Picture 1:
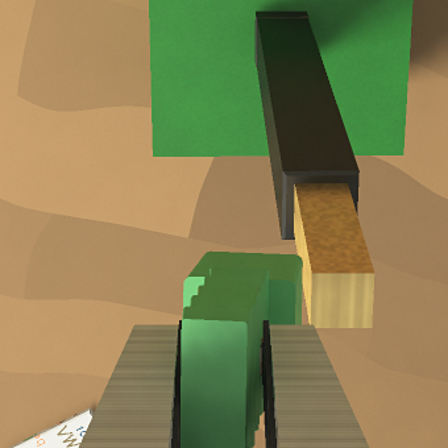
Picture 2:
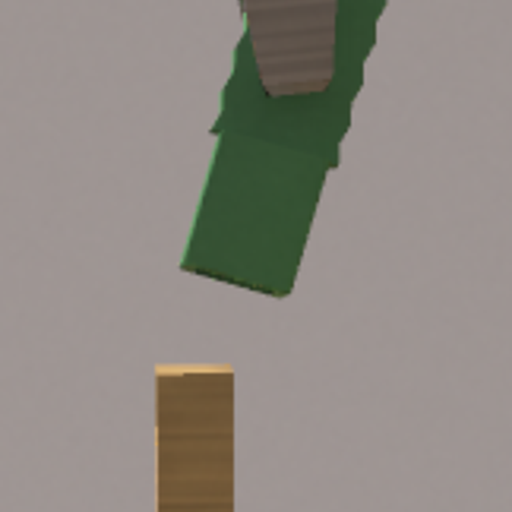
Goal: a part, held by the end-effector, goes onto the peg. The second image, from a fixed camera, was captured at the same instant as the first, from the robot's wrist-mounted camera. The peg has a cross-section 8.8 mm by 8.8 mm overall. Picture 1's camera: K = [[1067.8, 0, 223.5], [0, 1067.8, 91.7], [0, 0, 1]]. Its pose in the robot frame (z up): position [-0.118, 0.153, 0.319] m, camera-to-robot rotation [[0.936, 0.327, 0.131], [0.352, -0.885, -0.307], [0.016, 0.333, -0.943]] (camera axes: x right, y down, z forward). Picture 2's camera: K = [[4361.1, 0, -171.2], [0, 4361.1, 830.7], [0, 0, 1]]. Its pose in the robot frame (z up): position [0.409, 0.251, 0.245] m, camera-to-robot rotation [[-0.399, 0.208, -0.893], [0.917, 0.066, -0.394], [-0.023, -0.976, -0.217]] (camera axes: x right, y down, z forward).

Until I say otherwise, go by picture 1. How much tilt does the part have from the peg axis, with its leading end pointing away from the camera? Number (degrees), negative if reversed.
18
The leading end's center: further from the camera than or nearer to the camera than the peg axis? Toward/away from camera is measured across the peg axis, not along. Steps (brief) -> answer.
Picture 1: leading end at (252, 302), peg at (342, 301)
Picture 2: leading end at (233, 282), peg at (194, 369)
Let g be the gap along the axis, d the offset away from picture 1's camera, and s the offset to the right in picture 1
s ≈ -12.2 mm
In picture 1 it looks -2.4 mm out along the axis: 0.52 g + 0.85 d + 0.06 s = -2.4
In picture 2 it looks 10.2 mm out along the axis: 0.99 g - 0.02 d - 0.11 s = 10.2
Solving: g = 8.8 mm, d = -7.3 mm
So: Nearer
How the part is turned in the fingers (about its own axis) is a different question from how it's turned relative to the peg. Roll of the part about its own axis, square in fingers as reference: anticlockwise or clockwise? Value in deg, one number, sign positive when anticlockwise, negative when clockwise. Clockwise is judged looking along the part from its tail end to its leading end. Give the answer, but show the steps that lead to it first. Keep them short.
Across its leading end, its midline runs from (202, 299) to (302, 304)
Square in the fingers, that would run from (202, 300) to (302, 303)
So it's rolled about 1° clockwise
So: -1
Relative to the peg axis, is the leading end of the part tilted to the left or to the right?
Right
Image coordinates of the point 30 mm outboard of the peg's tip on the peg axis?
(373, 435)
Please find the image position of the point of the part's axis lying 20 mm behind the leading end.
(234, 342)
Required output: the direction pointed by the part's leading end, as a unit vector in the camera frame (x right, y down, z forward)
[0.12, -0.04, 0.99]
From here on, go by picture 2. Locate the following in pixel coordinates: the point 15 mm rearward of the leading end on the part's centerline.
(270, 159)
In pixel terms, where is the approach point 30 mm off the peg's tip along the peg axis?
(192, 108)
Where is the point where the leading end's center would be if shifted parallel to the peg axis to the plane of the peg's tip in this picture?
(233, 355)
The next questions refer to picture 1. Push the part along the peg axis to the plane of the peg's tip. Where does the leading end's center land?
(249, 269)
